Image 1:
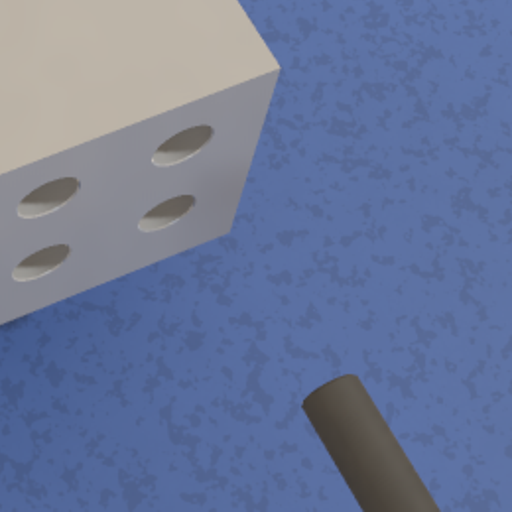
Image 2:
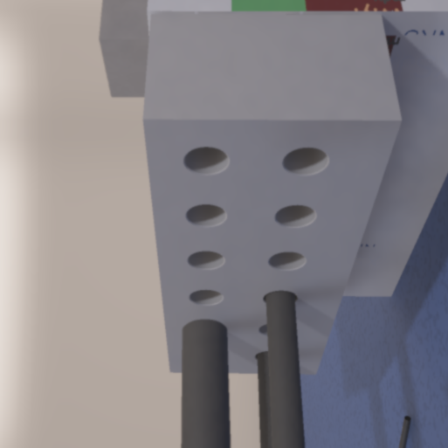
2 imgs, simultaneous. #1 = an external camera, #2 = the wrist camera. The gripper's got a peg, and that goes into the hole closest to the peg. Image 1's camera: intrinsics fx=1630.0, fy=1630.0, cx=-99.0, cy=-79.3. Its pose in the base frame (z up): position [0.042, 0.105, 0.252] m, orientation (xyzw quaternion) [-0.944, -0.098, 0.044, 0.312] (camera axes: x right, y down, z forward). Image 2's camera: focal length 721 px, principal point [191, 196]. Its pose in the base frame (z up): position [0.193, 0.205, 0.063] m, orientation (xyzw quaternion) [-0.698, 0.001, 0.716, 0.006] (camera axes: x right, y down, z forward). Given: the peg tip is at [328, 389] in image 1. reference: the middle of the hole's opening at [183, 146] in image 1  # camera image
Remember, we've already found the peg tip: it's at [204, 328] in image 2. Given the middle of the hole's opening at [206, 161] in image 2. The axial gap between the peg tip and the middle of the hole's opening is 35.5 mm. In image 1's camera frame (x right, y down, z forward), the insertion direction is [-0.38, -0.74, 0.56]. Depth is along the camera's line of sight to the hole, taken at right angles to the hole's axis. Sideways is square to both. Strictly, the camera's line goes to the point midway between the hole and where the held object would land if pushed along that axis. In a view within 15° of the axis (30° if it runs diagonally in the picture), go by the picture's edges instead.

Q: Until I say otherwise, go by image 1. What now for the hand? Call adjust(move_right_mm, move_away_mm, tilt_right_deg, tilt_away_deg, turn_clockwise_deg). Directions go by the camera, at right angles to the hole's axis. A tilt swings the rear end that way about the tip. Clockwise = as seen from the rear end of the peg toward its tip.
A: adjust(-0.3, -0.1, -1, -1, 0)
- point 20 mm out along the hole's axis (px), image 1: [259, 277]
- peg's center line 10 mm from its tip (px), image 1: [374, 467]
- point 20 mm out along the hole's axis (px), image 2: [205, 249]
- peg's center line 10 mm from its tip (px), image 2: [205, 385]
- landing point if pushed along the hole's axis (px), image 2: [206, 160]
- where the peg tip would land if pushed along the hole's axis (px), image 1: [185, 145]
